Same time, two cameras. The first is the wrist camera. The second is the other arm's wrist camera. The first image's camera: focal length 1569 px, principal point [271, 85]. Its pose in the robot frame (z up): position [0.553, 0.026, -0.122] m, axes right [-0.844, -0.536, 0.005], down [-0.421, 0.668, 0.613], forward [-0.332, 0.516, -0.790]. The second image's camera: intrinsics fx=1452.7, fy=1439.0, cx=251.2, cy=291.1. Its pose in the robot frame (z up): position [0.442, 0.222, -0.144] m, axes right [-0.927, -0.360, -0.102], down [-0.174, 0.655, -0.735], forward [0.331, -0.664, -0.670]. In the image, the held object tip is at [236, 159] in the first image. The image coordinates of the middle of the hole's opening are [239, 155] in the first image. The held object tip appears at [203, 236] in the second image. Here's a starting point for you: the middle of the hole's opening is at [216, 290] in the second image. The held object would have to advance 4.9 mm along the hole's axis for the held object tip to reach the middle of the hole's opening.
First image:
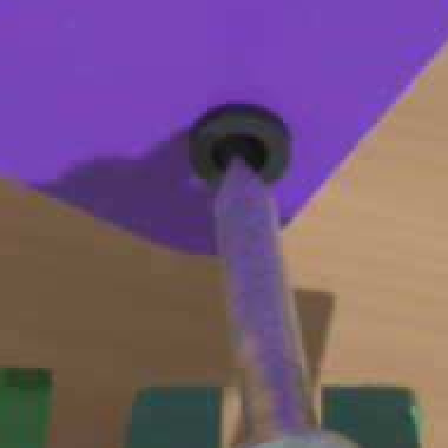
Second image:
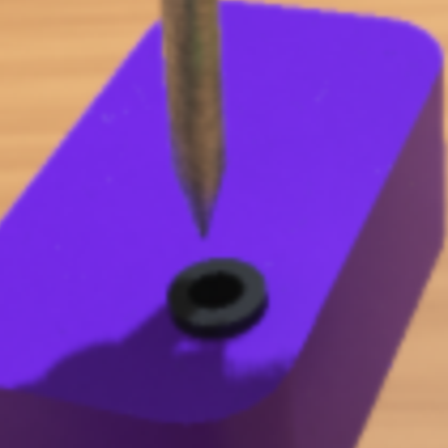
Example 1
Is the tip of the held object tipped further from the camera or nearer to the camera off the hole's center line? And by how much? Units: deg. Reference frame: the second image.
10° nearer
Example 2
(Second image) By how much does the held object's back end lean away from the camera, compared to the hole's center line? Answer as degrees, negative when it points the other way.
10
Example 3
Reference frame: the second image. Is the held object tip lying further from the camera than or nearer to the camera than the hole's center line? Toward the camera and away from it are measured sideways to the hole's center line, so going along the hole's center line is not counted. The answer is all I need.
further
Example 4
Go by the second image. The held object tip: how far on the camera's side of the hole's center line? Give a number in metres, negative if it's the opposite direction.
-0.0036
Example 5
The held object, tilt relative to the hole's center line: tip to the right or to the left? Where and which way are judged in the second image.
left
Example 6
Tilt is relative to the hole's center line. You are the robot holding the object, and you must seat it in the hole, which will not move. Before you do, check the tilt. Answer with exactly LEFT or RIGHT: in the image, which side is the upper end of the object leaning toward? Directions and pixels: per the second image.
RIGHT
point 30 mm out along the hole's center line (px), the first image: [235, 369]
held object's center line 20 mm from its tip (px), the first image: [255, 272]
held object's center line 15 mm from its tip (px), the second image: [196, 110]
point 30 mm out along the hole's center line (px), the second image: [178, 58]
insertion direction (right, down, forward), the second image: [0.10, 0.74, 0.67]
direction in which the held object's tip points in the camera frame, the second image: [0.03, 0.85, 0.53]
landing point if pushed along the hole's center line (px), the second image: [209, 269]
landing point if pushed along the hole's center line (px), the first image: [237, 129]
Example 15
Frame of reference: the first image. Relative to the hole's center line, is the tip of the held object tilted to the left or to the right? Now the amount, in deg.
5° left
